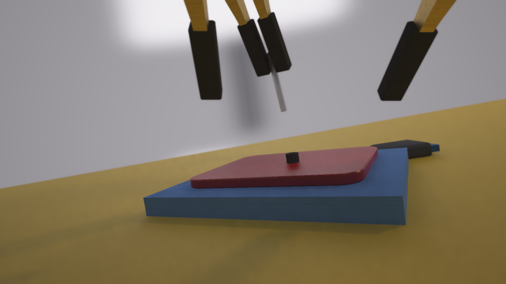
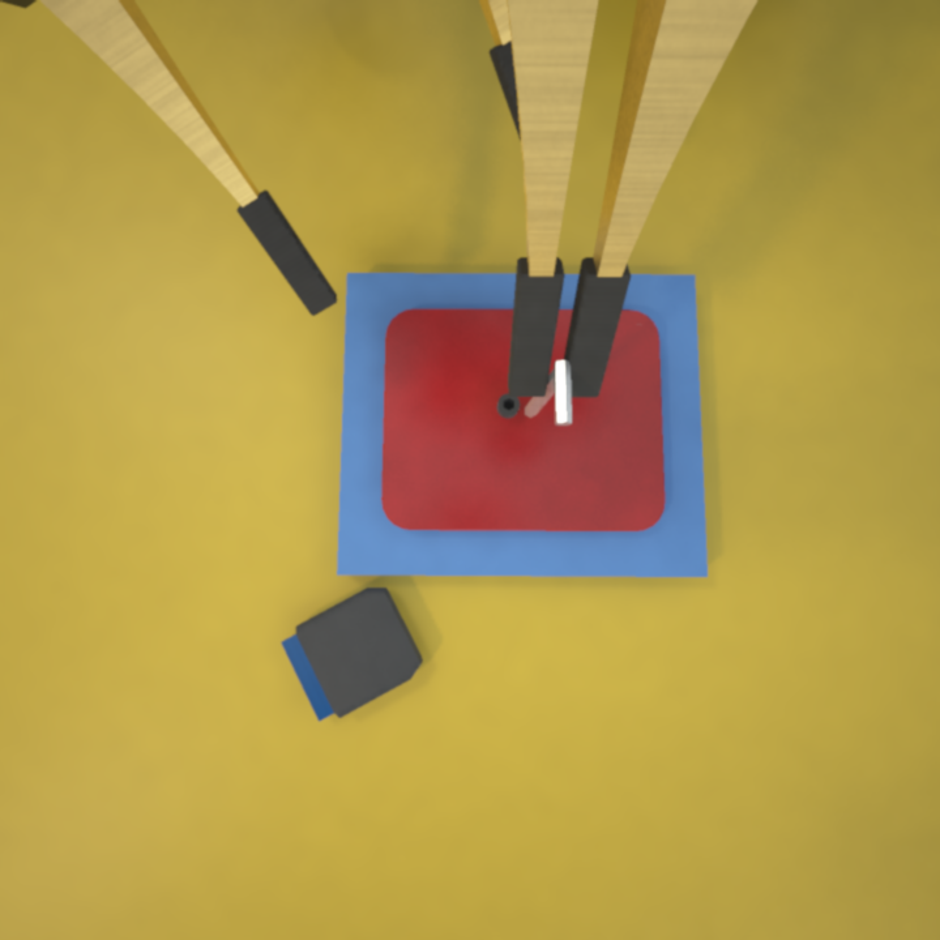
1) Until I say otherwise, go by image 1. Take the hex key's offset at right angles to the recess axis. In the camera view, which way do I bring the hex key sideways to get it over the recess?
To the right
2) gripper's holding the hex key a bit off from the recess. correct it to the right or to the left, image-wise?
to the right
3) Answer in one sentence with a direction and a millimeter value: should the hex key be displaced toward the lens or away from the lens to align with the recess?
It should be displaced 9 mm toward the lens.
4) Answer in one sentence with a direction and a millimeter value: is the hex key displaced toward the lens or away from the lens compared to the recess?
It is displaced 9 mm away from the lens.
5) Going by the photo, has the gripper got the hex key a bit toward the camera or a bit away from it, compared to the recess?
A bit away from the camera, 9 mm.
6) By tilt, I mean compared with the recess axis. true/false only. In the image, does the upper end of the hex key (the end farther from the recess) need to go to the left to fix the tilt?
false
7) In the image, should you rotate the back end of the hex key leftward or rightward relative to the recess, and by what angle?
Rightward, 6°
